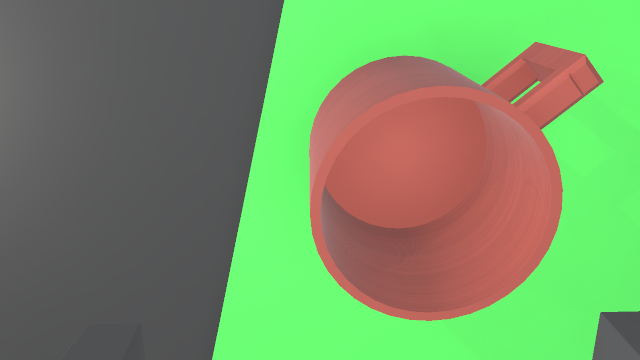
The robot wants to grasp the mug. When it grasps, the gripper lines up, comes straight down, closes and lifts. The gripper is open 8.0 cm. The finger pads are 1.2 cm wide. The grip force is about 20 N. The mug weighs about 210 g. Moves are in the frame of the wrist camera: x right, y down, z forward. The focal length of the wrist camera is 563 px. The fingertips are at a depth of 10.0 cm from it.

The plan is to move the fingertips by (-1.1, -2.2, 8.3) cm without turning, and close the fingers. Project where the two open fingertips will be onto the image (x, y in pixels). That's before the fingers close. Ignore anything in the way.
(191, 207) and (437, 201)

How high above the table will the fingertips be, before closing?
8.0 cm

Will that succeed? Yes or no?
No
